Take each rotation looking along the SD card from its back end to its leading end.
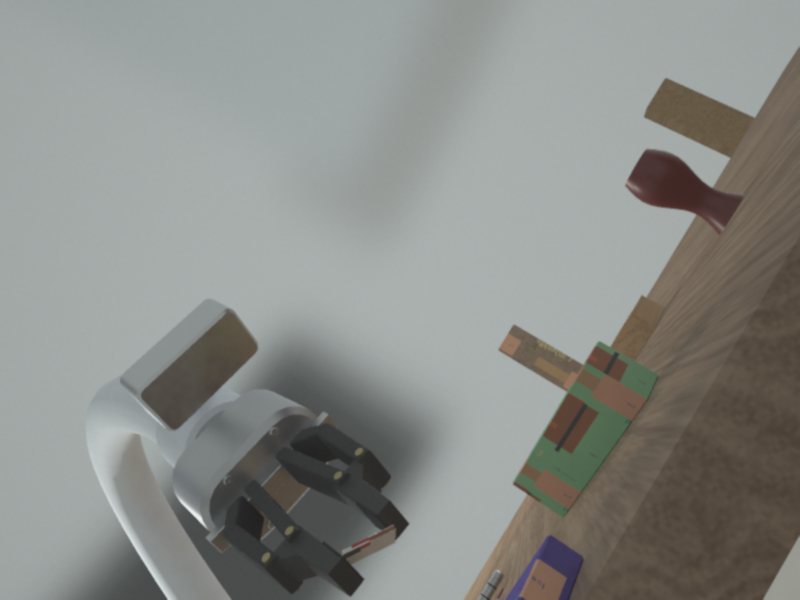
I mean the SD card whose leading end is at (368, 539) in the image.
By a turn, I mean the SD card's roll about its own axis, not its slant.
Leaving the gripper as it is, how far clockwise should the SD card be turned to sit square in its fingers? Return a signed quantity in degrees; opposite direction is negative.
+25

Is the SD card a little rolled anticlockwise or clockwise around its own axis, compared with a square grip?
Anticlockwise
